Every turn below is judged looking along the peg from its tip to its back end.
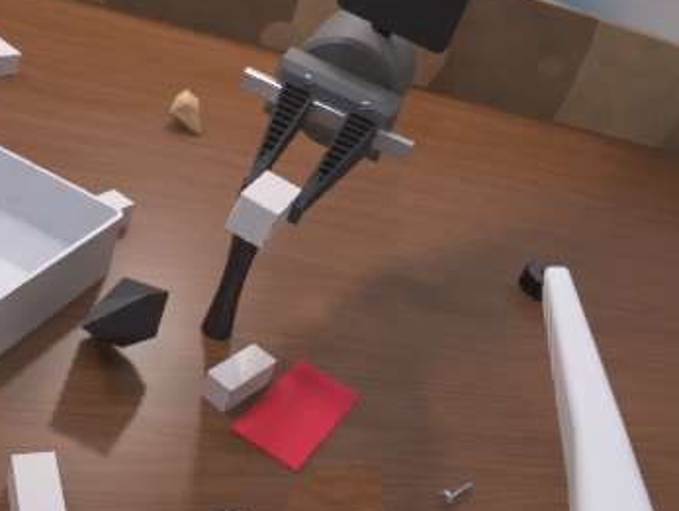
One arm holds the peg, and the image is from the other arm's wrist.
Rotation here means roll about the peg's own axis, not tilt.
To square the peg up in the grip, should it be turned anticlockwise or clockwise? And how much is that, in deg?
5° anticlockwise
